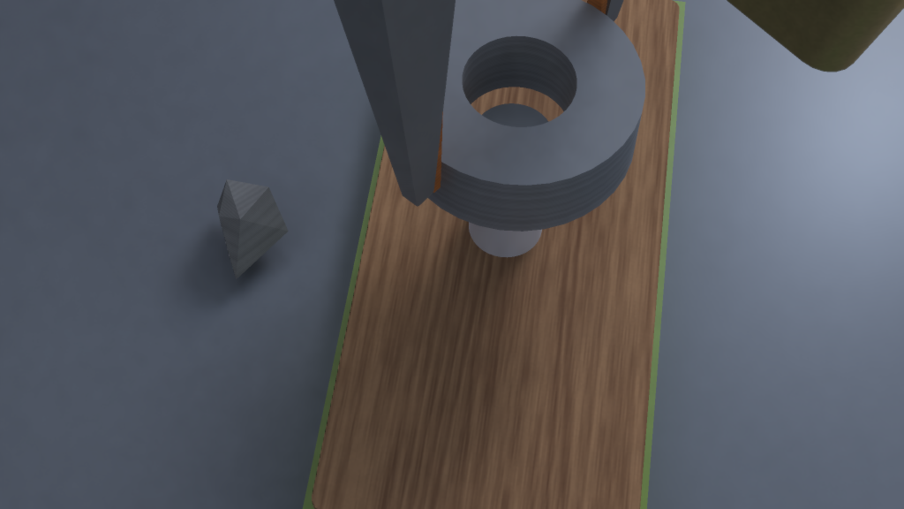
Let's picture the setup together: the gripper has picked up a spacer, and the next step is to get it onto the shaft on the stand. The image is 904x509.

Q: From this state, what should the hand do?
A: It's lined up and straight, so push it straight on.
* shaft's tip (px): (513, 135)
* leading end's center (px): (515, 130)
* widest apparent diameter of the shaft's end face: 81 px
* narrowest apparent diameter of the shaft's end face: 65 px
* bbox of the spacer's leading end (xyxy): [395, 37, 635, 231]
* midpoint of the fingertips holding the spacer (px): (514, 107)
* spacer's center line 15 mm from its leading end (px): (518, 89)
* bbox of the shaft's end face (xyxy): [472, 103, 553, 169]
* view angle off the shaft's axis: 36 deg
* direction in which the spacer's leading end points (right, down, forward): [-0.01, 0.52, 0.86]
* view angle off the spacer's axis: 36 deg
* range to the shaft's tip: 32.0 cm
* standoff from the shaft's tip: 2.4 mm
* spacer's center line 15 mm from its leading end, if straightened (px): (519, 89)
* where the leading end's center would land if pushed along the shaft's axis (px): (514, 136)
